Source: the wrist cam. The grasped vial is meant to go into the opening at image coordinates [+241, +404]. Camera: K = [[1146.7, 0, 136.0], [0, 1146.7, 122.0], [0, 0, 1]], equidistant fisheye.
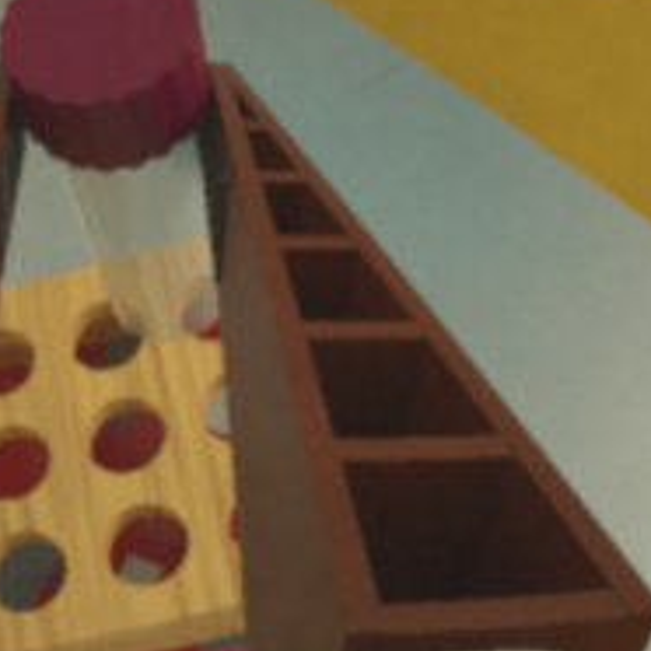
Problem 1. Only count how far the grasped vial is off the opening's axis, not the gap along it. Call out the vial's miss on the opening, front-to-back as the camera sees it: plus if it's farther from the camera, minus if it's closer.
-18.6 mm
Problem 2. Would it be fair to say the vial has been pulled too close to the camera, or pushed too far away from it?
pulled
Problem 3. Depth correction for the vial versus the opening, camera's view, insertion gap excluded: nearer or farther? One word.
farther
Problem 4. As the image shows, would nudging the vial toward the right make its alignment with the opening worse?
No
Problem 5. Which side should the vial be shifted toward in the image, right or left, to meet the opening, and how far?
Right, 6.3 mm
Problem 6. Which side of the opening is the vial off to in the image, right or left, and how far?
Left, 6.3 mm
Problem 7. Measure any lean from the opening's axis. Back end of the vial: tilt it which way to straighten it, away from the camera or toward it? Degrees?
Away from the camera, 5°
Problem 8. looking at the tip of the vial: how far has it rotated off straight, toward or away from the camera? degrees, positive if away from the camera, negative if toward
+5°
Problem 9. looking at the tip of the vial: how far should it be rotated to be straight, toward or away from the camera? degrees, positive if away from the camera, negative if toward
-5°
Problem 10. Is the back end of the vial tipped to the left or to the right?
right
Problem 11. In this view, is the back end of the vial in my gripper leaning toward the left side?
No
